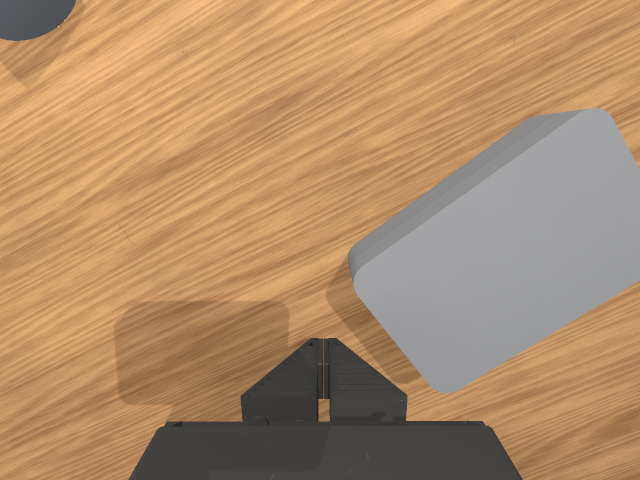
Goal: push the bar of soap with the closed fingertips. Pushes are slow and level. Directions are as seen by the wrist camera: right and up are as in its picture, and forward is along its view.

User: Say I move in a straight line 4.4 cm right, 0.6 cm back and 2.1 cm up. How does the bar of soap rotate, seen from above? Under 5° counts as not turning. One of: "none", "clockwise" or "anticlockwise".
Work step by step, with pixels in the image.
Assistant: The push goes from (323, 354) to (434, 307).
In the image, it goes mostly right.
The center of mass is at (492, 254). Projected to the push's height, it's at (485, 249).
The push's line passes below the center of mass.
Pushing right, below the center of mass, turns it counterclockwise.
Answer: anticlockwise

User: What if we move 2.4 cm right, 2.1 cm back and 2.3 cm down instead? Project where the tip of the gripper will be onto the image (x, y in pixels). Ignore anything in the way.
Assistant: (391, 438)

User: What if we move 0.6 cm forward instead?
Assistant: (324, 350)
